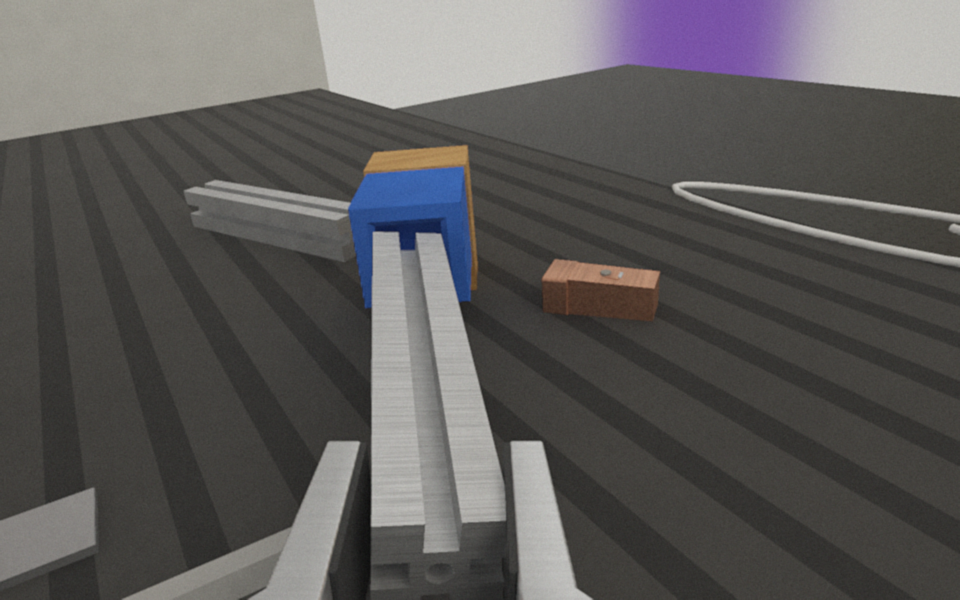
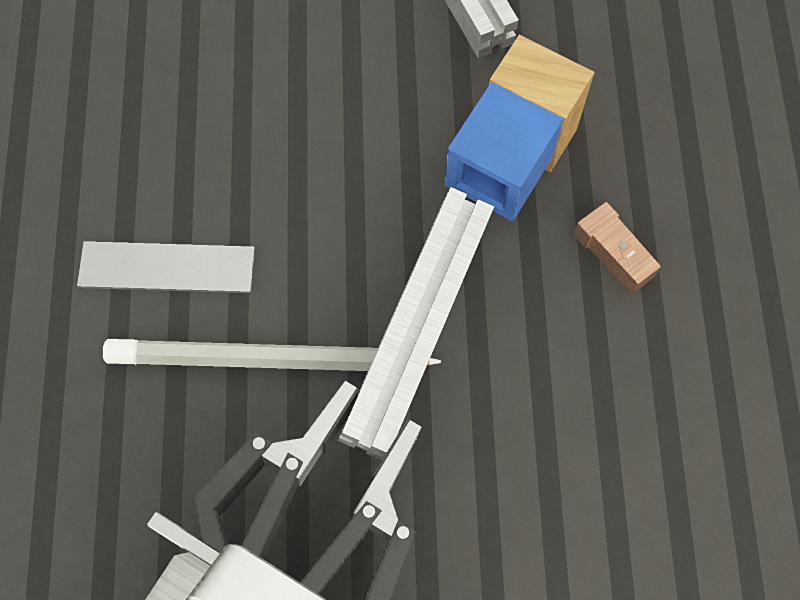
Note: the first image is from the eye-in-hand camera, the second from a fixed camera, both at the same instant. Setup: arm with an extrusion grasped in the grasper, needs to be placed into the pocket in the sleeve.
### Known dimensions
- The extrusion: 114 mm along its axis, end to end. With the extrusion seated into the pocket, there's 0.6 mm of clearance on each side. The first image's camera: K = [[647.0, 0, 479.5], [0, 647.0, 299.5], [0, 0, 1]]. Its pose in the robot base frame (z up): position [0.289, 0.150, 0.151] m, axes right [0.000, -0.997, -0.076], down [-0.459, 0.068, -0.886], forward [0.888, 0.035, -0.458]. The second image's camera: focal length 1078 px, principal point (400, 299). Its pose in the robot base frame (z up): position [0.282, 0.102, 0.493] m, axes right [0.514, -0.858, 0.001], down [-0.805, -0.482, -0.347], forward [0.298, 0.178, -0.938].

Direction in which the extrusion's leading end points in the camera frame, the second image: [0.38, -0.87, 0.32]
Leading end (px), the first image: (406, 263)
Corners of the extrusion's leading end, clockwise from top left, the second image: (450, 187), (494, 206), (483, 223), (442, 204)
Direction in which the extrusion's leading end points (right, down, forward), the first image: [-0.14, -0.45, 0.88]
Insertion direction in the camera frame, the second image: [0.51, -0.80, 0.30]
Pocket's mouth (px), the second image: (481, 186)
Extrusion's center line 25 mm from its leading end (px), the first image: (410, 301)
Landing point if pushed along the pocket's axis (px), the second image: (481, 183)

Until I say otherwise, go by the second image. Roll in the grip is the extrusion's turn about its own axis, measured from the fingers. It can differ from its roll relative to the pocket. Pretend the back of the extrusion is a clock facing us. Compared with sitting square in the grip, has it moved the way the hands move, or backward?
It has moved the way the hands move, 5°.

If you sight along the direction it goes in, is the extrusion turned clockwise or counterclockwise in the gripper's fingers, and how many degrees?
Clockwise, 5 degrees
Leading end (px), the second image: (467, 205)

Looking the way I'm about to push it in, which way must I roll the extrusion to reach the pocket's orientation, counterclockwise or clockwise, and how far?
Counterclockwise, 9°.

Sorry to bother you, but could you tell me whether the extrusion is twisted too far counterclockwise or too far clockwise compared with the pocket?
Clockwise
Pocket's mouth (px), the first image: (411, 256)
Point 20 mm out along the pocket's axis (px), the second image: (458, 222)
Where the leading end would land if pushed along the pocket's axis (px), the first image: (409, 247)
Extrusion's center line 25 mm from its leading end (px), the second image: (445, 255)
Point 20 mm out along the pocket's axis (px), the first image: (404, 284)

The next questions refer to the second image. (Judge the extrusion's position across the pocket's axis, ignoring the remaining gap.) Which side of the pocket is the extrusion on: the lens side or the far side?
the lens side
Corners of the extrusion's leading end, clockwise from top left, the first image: (372, 231), (440, 233), (437, 294), (372, 293)

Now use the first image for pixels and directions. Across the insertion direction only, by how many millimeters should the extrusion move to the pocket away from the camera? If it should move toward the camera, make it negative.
+2.9 mm

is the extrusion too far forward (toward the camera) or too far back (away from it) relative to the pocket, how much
too far forward, 2.9 mm

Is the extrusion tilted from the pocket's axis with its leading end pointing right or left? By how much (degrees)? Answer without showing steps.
8° left

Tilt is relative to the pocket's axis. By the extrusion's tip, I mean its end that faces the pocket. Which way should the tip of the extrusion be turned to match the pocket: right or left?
Right
